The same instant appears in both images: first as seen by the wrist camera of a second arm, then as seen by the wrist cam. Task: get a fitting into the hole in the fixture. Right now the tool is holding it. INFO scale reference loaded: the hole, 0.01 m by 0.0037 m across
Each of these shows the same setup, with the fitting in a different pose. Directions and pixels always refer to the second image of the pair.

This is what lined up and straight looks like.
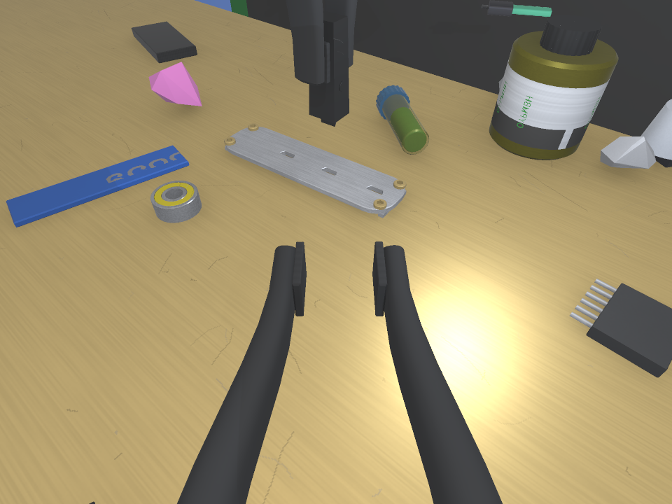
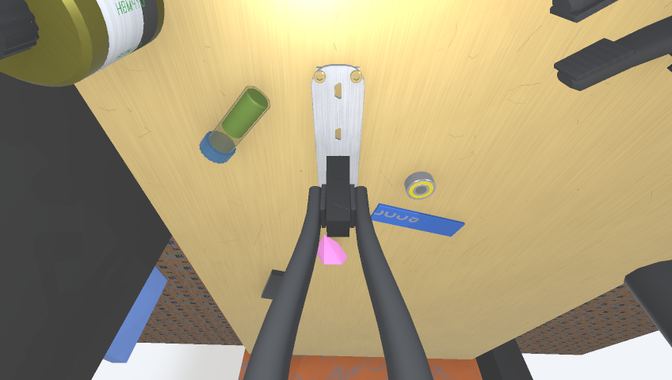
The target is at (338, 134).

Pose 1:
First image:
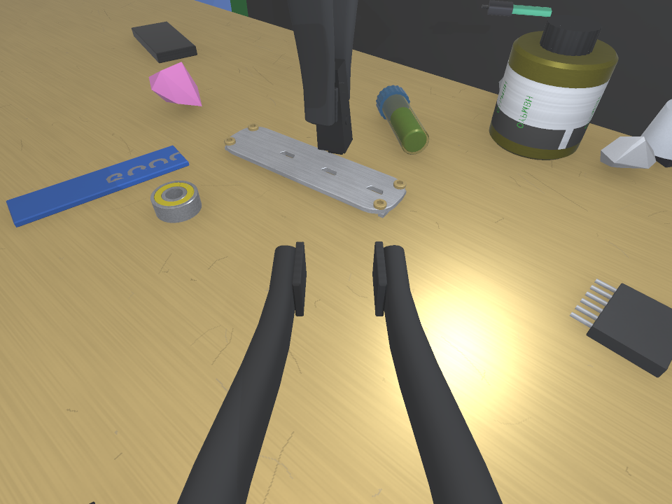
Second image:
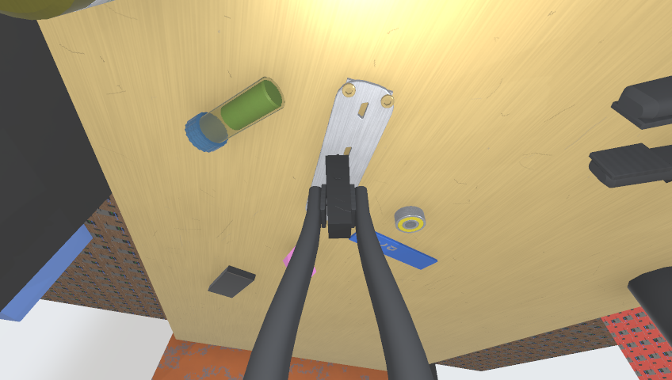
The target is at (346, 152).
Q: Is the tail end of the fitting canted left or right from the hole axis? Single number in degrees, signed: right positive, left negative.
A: 5.2
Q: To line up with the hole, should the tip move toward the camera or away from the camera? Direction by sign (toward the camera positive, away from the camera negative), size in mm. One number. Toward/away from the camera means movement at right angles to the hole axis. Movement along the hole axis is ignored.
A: -1.4
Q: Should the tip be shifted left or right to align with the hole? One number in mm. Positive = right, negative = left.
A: 5.9
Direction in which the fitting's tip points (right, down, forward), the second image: [-0.02, -0.75, 0.66]

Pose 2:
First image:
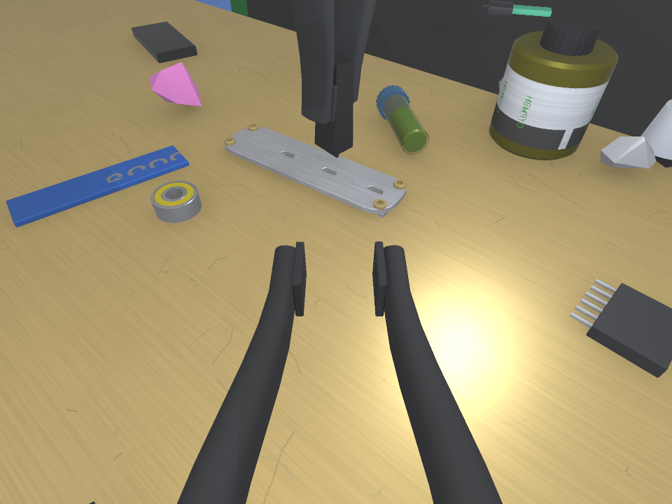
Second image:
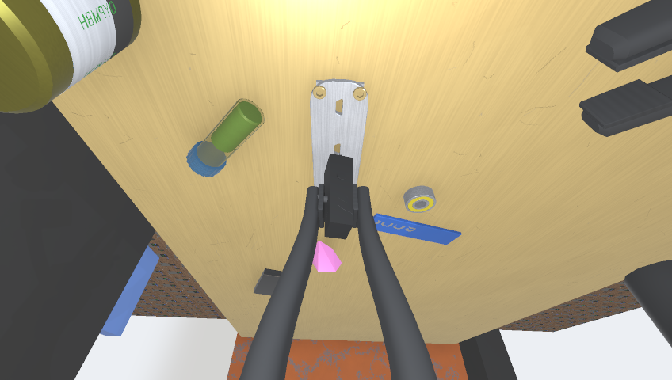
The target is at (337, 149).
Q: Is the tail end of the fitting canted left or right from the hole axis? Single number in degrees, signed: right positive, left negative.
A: 0.3
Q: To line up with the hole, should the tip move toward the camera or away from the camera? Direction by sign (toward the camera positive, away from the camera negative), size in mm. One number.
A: -2.9
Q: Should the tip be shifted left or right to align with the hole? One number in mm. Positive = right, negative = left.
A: -0.6
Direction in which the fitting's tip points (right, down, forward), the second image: [0.00, -0.74, 0.67]

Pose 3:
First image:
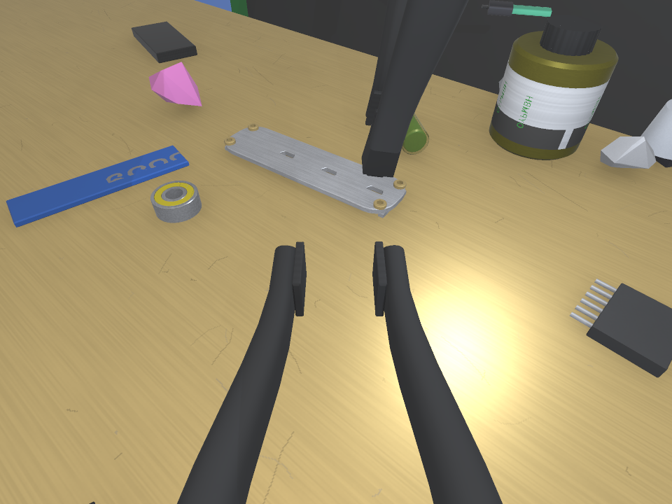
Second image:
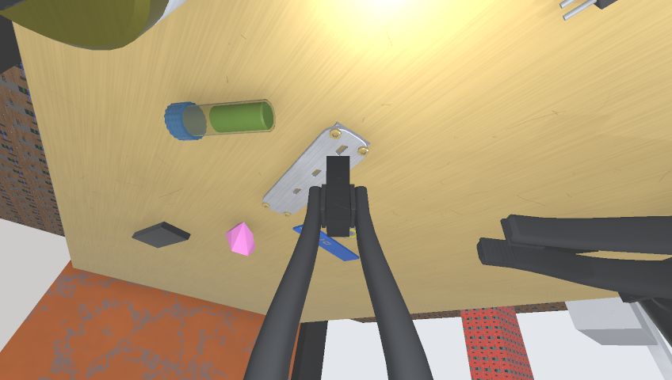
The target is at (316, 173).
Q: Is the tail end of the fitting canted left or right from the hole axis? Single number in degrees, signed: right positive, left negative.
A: 4.8
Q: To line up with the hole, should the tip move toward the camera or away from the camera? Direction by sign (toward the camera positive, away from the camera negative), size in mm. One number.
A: -25.8
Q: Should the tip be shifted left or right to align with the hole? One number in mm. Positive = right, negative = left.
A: -12.6
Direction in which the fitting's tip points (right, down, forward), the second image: [0.01, -0.71, 0.71]
